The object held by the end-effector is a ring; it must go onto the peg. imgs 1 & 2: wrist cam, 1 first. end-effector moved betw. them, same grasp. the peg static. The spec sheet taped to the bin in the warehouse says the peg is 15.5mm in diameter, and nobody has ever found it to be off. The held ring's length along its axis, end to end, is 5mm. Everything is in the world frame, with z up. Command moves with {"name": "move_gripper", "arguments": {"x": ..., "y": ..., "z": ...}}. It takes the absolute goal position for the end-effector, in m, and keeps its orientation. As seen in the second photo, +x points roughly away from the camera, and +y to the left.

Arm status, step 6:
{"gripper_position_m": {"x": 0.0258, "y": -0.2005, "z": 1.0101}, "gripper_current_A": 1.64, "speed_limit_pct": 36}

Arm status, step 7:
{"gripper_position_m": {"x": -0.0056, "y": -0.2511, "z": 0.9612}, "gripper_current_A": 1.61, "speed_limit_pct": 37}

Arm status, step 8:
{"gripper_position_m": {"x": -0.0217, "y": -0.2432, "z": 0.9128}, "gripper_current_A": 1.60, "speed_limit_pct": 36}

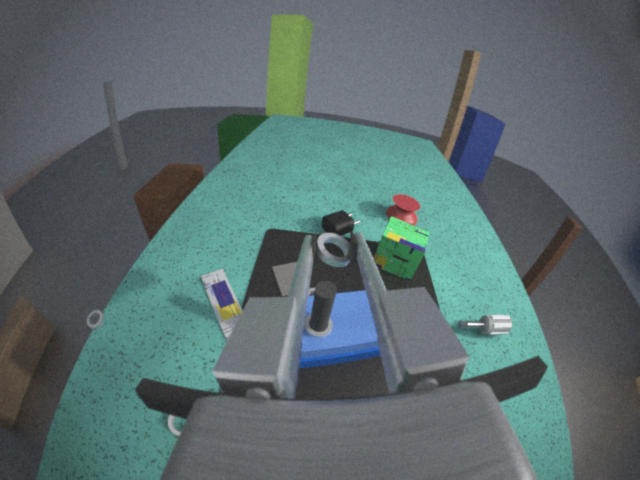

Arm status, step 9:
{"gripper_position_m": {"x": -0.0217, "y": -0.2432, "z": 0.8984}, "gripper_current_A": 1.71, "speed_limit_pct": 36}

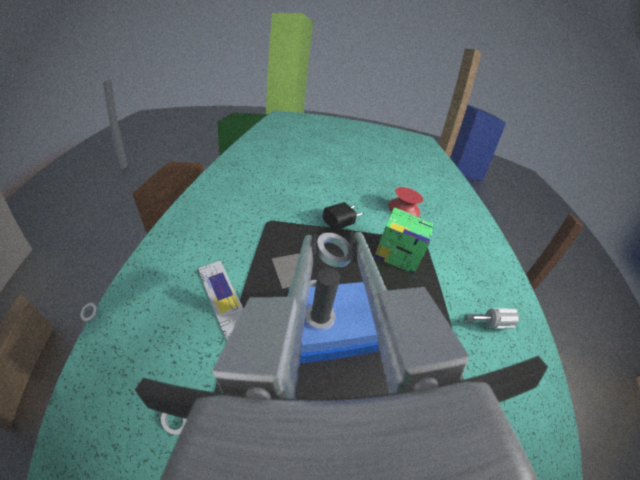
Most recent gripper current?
1.71 A
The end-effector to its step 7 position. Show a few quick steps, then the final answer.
Now at {"x": -0.0217, "y": -0.2432, "z": 0.8984}
Move by {"x": 0.0161, "y": -0.0079, "z": 0.0628}
x: -0.0217 + 0.0161 = -0.0056
y: -0.2432 - 0.0079 = -0.2511
z: 0.8984 + 0.0628 = 0.9612
=> {"name": "move_gripper", "arguments": {"x": -0.0056, "y": -0.2511, "z": 0.9612}}
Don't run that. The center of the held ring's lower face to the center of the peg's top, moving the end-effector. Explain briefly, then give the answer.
Now at {"x": -0.0217, "y": -0.2432, "z": 0.8984}
Move by {"x": -0.0059, "y": -0.0003, "z": -0.0169}
x: -0.0217 - 0.0059 = -0.0276
y: -0.2432 - 0.0003 = -0.2435
z: 0.8984 - 0.0169 = 0.8815
=> {"name": "move_gripper", "arguments": {"x": -0.0276, "y": -0.2435, "z": 0.8815}}
